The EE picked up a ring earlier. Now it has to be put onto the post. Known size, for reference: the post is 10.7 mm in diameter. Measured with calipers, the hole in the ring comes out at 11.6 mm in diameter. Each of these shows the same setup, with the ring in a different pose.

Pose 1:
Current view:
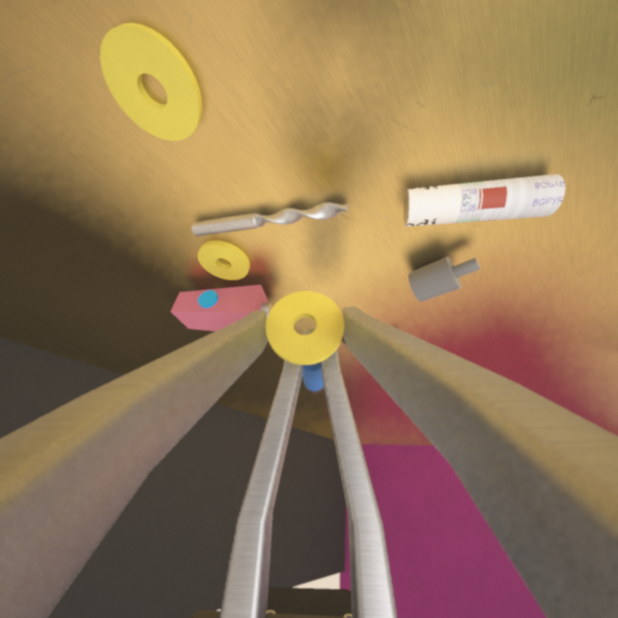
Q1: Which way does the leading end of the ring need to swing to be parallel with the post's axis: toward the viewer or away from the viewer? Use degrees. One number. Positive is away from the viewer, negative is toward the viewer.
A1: 0.0
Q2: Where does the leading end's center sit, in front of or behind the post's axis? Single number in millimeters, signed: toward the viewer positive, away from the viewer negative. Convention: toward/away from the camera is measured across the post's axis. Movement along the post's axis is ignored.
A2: -2.6
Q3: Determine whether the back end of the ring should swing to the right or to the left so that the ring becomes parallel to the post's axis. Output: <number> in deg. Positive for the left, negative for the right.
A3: 0.0
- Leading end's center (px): (305,327)
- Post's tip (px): (311,338)
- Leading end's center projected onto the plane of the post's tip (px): (306,334)

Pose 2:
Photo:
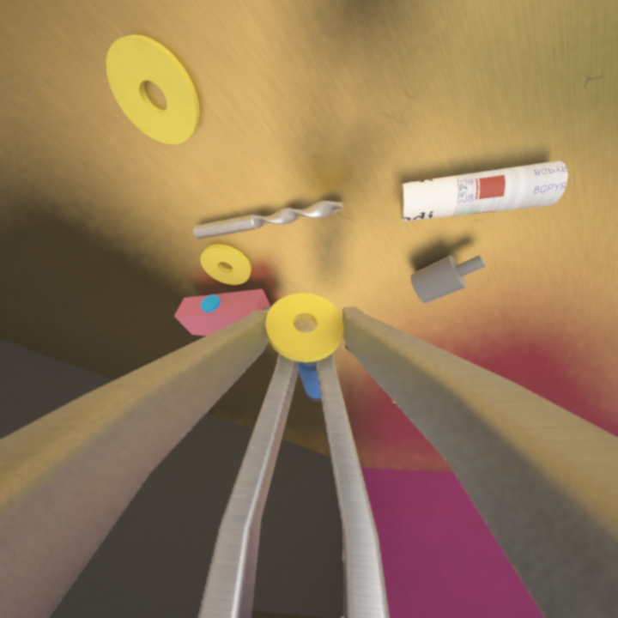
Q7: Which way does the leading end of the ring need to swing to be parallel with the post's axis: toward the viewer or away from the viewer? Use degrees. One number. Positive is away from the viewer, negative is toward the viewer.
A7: 3.0
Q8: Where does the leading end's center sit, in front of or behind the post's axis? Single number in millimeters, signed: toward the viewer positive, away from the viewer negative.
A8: -2.1
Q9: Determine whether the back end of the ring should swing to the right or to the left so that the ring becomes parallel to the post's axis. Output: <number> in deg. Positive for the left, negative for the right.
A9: 10.7
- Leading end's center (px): (304,327)
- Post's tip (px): (305,334)
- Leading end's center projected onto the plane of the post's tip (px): (305,331)

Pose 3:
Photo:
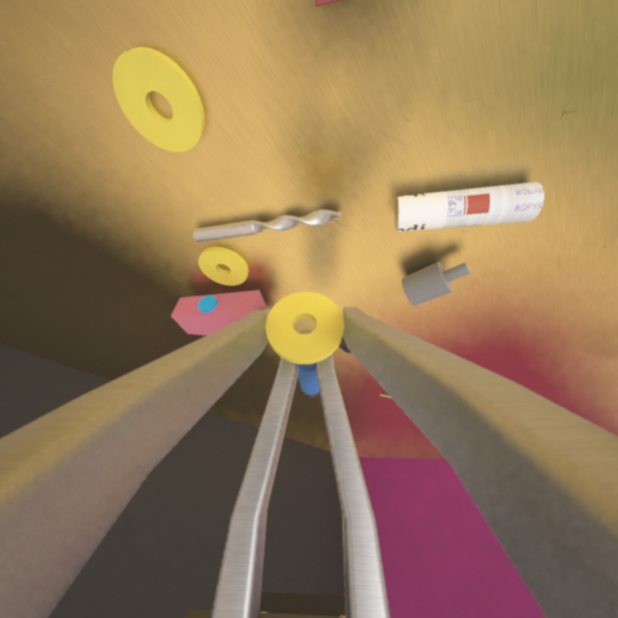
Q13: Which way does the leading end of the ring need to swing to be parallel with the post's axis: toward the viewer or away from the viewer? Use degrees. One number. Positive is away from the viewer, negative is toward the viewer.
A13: 0.3
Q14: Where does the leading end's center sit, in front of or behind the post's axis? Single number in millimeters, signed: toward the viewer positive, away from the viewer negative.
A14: -0.1
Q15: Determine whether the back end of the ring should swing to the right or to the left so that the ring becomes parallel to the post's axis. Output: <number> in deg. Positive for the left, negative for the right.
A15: 0.0
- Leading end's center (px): (305,327)
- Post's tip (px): (306,338)
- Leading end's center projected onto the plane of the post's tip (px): (306,338)

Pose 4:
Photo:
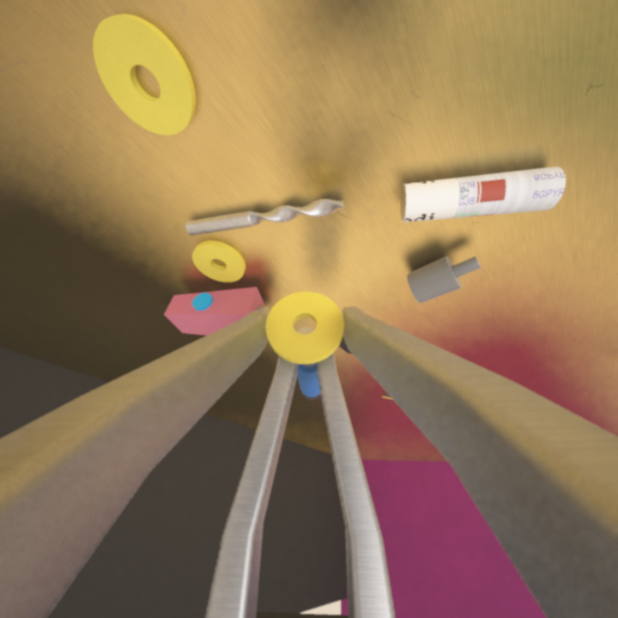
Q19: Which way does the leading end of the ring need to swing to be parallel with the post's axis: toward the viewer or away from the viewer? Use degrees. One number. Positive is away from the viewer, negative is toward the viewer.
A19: 0.0
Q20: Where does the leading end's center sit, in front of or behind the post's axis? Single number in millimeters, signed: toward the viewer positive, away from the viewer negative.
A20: -3.8
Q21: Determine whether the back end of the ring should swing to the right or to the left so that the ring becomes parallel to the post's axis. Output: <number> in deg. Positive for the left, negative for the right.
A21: 0.0
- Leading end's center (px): (305,327)
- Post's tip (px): (306,336)
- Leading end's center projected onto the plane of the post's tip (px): (305,329)

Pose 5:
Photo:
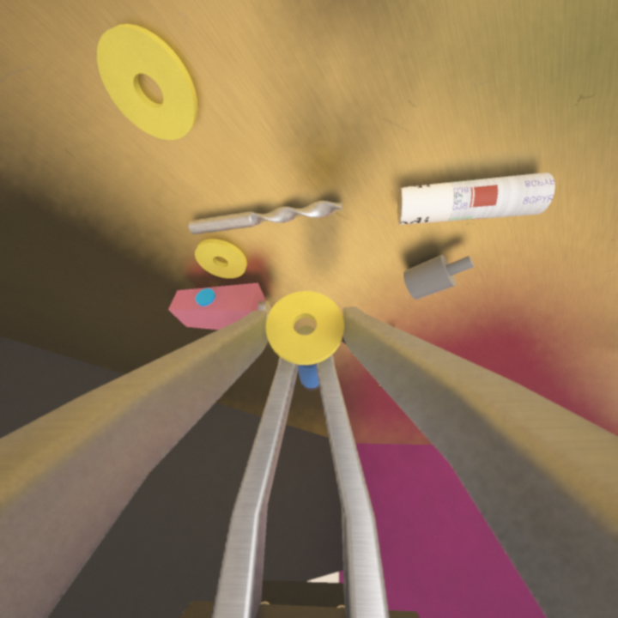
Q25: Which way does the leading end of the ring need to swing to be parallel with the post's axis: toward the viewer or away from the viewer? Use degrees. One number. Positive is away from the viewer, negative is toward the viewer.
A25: 0.0
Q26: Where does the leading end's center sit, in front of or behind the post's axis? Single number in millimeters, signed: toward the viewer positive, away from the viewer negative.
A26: 0.0
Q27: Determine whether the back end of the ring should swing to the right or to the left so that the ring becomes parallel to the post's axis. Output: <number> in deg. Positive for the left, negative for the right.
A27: 0.0
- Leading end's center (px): (305,327)
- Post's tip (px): (306,334)
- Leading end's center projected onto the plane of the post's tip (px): (306,334)

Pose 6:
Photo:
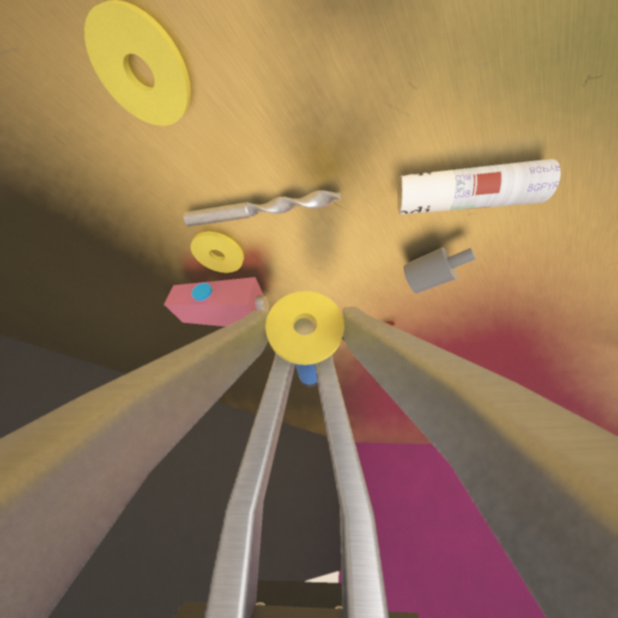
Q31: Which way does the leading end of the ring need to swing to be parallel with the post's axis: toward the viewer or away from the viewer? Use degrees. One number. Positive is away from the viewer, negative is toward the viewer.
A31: 0.7
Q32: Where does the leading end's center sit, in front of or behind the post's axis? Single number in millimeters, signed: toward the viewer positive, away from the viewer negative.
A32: 1.8
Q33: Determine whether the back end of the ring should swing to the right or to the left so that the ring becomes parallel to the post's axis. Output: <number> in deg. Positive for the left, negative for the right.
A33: 1.8
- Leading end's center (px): (305,327)
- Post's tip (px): (303,327)
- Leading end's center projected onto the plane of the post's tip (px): (305,330)

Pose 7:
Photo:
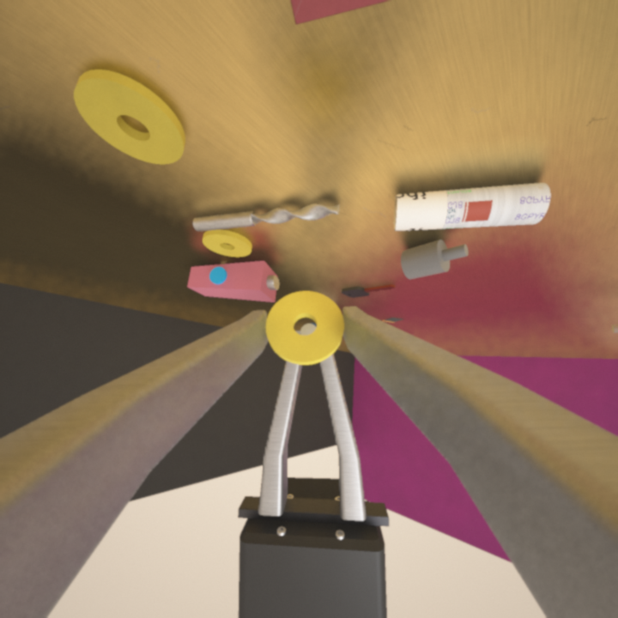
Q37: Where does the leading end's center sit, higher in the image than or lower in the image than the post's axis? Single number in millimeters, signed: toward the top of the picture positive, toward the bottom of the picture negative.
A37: -0.4
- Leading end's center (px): (305,327)
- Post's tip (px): (309,332)
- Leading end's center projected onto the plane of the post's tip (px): (311,332)

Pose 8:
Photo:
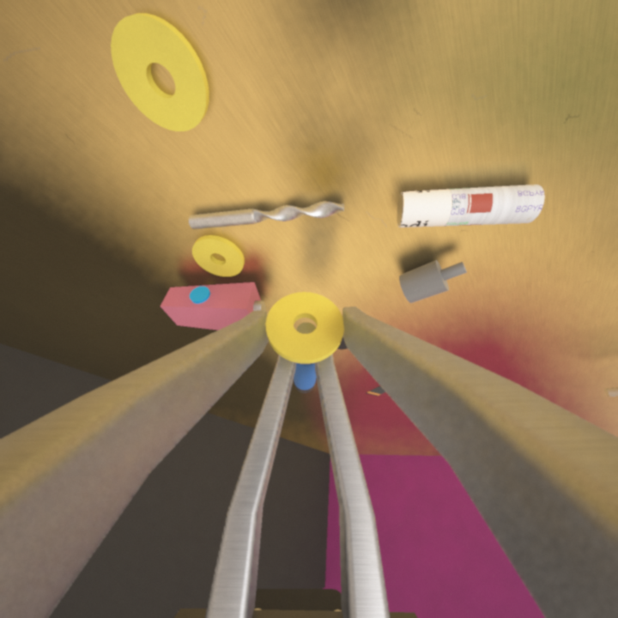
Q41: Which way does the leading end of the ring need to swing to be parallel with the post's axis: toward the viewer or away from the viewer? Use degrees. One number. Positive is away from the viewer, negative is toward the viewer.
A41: 2.5
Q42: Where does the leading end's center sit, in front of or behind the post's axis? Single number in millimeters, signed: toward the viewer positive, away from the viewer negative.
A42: 1.9
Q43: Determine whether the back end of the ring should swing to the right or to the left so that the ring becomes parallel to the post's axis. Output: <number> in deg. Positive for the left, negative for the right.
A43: 1.1
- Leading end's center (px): (304,327)
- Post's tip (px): (306,331)
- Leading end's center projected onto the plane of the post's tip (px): (304,334)
